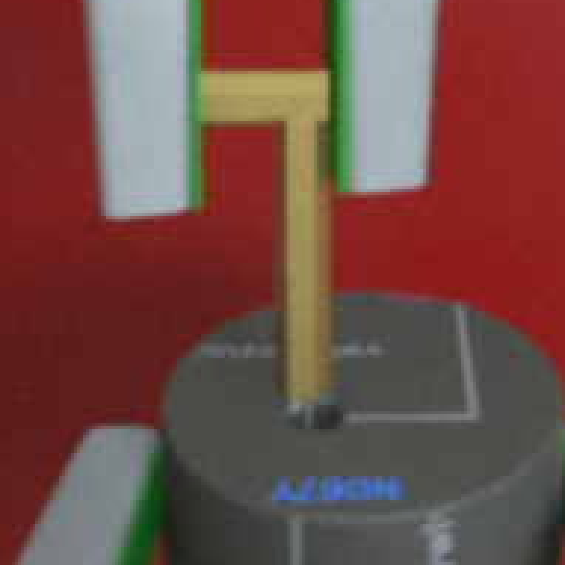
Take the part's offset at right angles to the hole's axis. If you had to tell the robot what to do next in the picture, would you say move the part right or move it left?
I'd say move it right.

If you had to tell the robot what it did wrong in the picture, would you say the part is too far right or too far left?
I'd say it's too far left.

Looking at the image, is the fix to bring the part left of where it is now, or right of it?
The fix is to bring it right.
